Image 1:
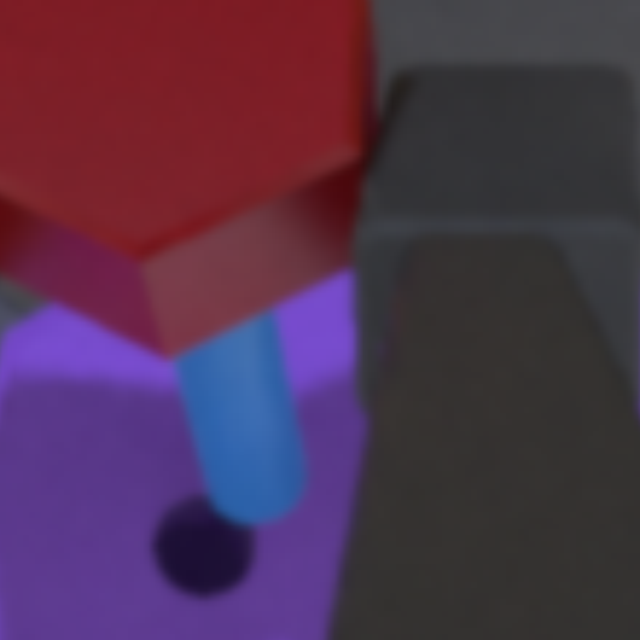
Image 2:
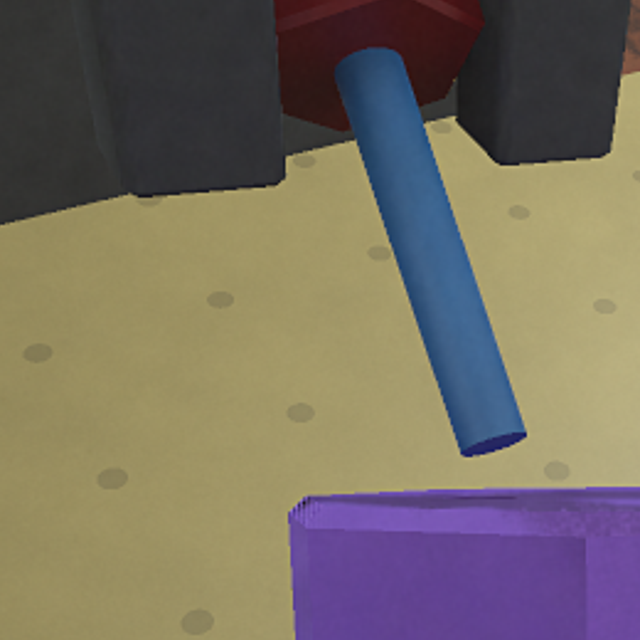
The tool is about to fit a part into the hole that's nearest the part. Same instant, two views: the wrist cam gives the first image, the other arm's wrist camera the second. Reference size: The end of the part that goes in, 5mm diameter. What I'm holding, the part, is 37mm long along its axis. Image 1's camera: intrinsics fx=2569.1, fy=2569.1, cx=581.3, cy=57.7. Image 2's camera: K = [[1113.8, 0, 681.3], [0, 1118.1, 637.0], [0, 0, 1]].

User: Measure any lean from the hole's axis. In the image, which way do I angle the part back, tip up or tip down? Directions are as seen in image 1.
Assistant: Tip up
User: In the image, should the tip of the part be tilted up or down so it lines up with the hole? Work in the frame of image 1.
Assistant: up
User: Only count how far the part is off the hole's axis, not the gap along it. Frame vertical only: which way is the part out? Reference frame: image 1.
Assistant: Toward the top
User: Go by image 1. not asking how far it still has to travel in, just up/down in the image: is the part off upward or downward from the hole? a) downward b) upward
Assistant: b
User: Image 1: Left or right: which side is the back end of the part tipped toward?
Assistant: Left
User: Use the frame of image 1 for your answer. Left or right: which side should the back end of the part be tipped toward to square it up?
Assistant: Right
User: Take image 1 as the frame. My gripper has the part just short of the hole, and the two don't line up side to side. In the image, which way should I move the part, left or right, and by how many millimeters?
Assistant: Left, 2.2 mm
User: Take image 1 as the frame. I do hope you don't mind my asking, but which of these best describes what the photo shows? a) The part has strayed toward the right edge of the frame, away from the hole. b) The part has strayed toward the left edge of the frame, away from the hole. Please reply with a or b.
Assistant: a
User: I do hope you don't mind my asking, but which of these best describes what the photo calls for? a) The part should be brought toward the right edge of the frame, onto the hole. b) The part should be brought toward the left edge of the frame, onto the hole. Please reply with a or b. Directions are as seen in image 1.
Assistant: b
